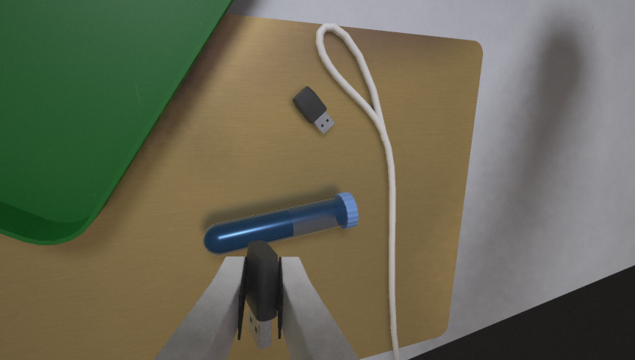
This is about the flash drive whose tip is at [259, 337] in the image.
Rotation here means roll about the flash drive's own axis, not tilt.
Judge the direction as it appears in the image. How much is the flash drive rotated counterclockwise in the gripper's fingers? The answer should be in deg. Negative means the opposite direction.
20.8
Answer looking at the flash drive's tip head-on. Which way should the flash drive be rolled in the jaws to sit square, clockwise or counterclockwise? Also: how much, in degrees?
Counterclockwise, 20.8 degrees
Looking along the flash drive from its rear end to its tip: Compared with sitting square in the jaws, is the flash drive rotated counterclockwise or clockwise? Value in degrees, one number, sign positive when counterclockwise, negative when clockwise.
20.8
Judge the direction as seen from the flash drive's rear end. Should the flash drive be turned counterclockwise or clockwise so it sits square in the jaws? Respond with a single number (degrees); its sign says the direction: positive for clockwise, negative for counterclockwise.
20.8
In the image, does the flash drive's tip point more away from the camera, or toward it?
Away
